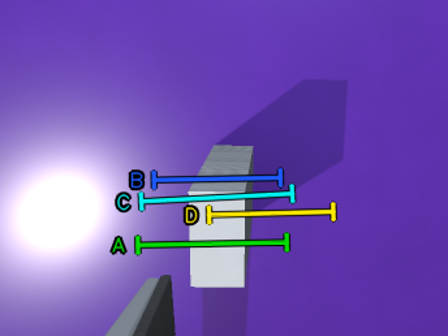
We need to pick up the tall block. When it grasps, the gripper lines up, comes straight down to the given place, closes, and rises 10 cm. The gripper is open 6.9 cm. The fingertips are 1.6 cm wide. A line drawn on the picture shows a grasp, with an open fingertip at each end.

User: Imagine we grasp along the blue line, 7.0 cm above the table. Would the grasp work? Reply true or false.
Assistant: true
